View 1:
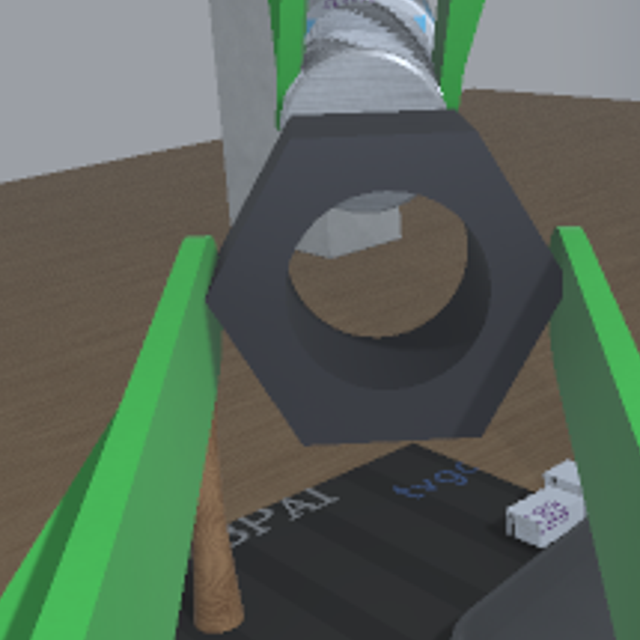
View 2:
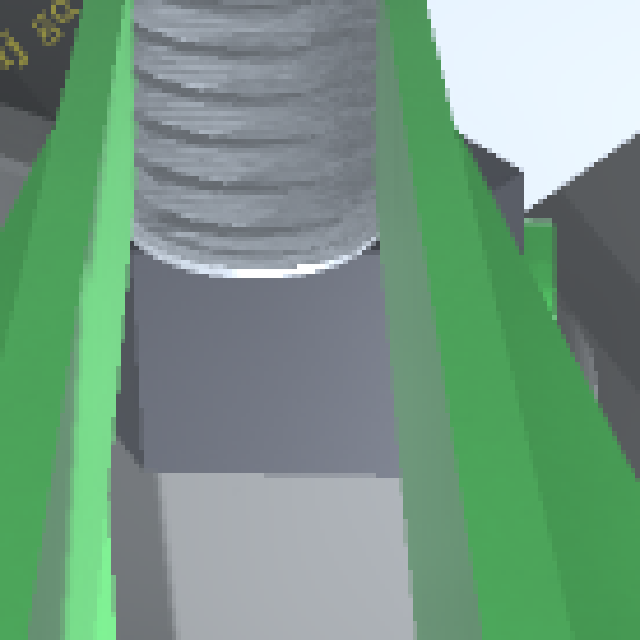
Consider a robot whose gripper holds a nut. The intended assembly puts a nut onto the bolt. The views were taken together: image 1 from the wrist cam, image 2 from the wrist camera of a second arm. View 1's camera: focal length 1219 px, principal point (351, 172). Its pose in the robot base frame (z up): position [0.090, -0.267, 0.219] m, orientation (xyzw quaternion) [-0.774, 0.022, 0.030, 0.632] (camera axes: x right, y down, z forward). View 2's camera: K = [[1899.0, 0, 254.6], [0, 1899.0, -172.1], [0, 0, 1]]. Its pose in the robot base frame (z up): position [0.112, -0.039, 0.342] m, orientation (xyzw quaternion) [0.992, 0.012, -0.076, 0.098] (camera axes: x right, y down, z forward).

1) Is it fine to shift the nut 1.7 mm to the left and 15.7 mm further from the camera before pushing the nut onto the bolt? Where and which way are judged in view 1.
Not yet. That move goes the wrong way. Swing the nut's tail end 4 deg to the left and 5 deg further from the camera, pivoting on its leading end. Move the nut 1.7 mm to the left and 15.7 mm nearer to the camera. Then push it straight on.
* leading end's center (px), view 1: (377, 250)
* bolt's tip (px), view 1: (364, 134)
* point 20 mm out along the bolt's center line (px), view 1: (363, 174)
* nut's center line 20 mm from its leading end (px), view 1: (388, 291)
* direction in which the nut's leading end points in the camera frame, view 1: [-0.05, -0.19, 0.98]
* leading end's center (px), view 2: (284, 168)
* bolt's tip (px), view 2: (252, 216)
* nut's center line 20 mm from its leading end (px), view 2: (292, 367)
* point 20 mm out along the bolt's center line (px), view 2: (249, 422)
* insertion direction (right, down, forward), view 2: [0.01, -0.96, -0.27]
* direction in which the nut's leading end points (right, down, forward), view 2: [-0.04, -0.98, -0.18]
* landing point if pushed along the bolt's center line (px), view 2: (285, 139)
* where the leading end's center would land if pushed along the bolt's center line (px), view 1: (377, 243)
